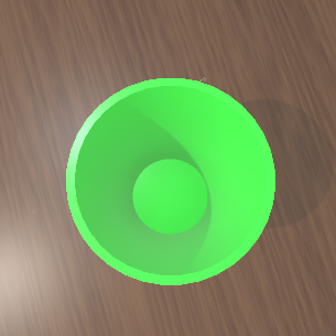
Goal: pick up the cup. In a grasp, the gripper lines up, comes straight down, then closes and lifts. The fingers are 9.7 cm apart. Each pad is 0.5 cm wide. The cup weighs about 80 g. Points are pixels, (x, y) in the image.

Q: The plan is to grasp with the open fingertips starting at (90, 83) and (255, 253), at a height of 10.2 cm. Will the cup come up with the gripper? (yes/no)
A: no
